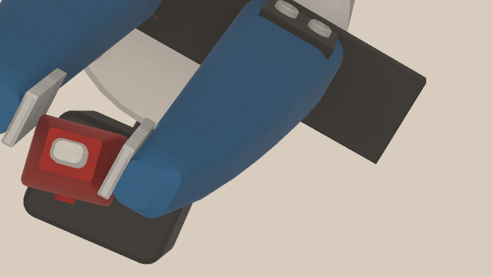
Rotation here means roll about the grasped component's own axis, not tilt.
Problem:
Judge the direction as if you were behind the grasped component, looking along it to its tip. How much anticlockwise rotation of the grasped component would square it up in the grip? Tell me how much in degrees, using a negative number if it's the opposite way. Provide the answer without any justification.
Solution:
14.0
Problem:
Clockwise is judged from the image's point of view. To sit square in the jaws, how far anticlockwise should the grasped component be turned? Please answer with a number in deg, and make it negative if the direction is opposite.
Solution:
-14.0
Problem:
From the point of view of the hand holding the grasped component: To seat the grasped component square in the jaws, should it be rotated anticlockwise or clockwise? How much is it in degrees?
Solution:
anticlockwise, 14.0°
